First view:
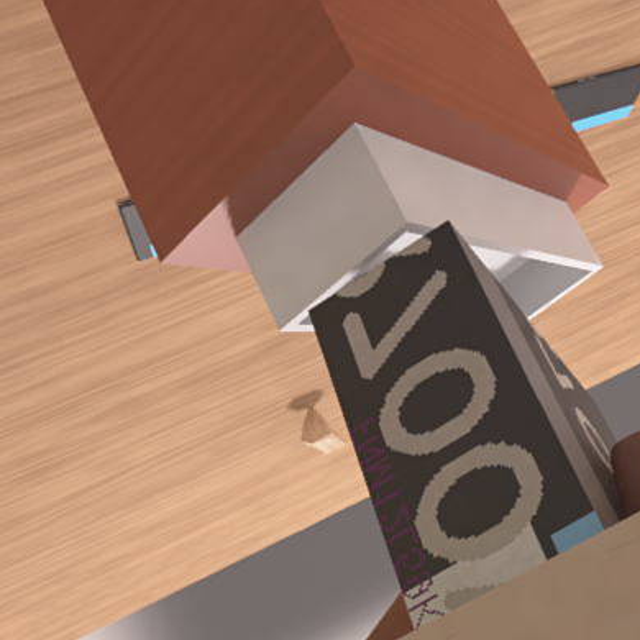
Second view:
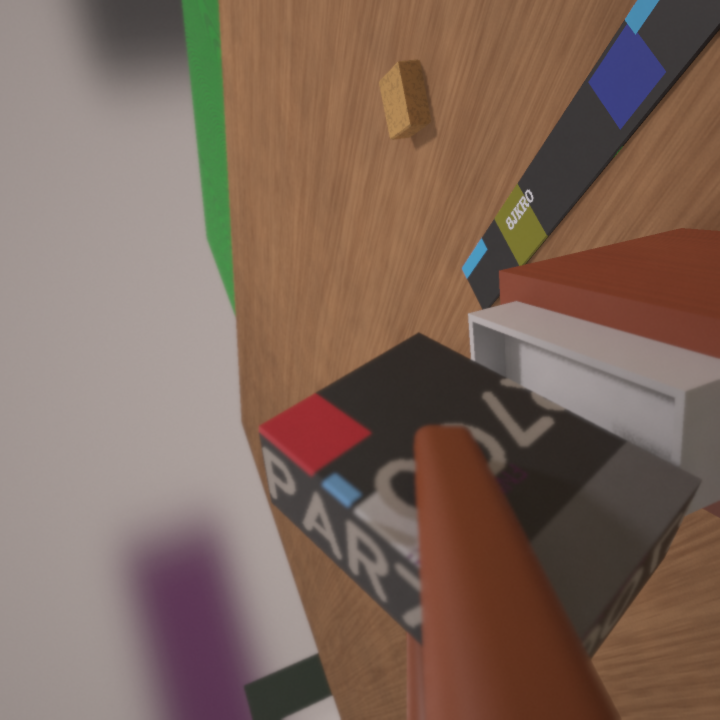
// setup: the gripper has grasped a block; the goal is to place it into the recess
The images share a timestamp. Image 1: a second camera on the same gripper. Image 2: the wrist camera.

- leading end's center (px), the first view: [478, 362]
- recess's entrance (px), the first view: [470, 293]
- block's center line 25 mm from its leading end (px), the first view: [546, 507]
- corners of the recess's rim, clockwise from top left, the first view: [297, 324], [406, 232], [593, 270], [509, 330]
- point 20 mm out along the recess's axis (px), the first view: [528, 401]
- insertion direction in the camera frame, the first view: [-0.47, -0.86, 0.21]
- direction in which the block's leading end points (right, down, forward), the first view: [-0.38, -0.77, 0.52]
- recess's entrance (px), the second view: [552, 397]
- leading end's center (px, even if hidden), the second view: [530, 431]
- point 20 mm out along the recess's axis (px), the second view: [472, 423]
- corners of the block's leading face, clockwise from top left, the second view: [422, 334], [698, 478], [663, 551], [419, 401]
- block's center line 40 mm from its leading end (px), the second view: [383, 558]
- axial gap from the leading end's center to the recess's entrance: 12.9 mm
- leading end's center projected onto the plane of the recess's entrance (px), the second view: [583, 413]
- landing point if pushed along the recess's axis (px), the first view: [439, 288]
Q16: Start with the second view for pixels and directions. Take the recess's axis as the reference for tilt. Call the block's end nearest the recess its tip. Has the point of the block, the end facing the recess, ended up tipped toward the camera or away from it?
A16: Away from it
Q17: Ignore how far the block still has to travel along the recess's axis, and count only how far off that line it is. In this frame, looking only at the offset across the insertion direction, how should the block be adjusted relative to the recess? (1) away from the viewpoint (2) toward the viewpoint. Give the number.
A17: 1
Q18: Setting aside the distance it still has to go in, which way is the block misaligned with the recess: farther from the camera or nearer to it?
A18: Nearer
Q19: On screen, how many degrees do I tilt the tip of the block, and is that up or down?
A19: 15°, down
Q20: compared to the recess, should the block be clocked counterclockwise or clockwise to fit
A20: counterclockwise
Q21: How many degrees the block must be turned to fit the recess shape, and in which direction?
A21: 17° counterclockwise
